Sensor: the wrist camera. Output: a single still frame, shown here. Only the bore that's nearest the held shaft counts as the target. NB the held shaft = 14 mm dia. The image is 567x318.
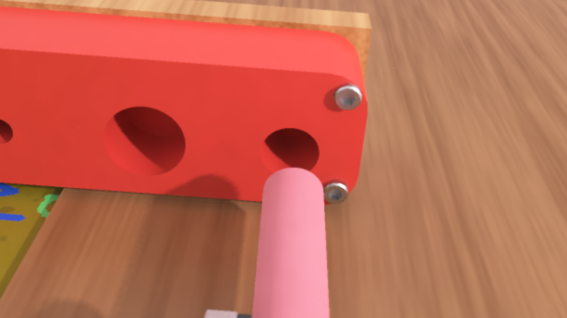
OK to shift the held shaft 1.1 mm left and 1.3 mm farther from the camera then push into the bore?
No. That move goes the wrong way. Shift the held shaft 1.1 mm left and 1.3 mm closer to the camera. Then guide it straight in.
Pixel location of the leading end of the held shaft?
(293, 192)
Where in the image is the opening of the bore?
(290, 152)
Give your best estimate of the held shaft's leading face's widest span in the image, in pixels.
60 px
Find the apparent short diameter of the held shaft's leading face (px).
48 px
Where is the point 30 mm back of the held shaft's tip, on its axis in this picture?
(291, 288)
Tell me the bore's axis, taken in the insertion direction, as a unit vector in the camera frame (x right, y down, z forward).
[0.02, -0.44, 0.90]
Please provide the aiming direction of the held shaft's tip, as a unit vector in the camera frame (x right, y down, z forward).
[0.02, -0.44, 0.90]
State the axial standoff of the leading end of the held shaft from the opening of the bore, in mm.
14.6 mm
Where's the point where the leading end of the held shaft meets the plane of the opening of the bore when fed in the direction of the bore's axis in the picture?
(294, 157)
